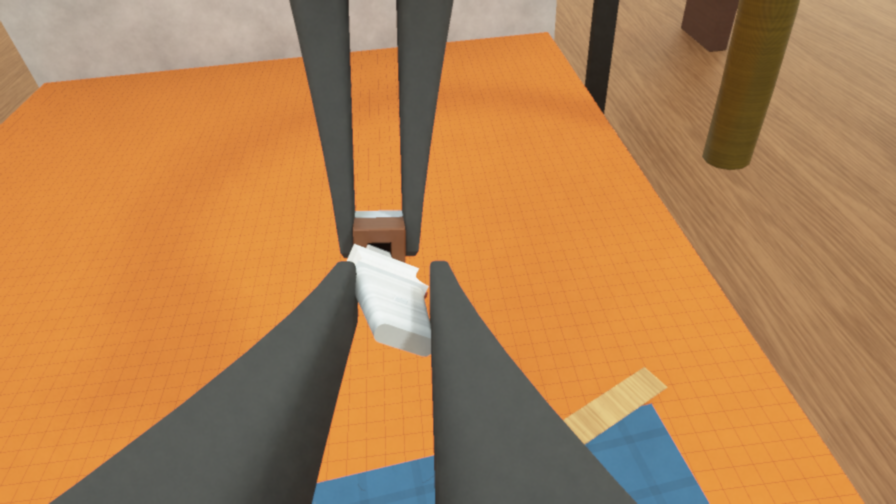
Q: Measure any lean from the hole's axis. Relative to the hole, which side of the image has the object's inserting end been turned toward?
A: Left

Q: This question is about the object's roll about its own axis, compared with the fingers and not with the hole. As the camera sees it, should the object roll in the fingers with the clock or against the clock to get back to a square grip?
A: against the clock

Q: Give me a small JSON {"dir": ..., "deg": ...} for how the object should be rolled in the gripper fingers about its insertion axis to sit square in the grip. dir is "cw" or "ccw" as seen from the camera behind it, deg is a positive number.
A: {"dir": "ccw", "deg": 25}

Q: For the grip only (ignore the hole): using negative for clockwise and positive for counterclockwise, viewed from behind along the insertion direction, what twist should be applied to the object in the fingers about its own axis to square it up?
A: 25°

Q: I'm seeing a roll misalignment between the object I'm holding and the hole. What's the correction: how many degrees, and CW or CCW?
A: 25° CCW

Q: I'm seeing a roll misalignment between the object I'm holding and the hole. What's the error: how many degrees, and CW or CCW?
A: 25° CW

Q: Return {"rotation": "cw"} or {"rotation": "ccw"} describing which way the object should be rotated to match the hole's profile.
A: {"rotation": "ccw"}

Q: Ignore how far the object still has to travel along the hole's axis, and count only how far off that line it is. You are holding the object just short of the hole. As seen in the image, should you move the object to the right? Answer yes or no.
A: Yes

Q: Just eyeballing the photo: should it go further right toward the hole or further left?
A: It should go further right.
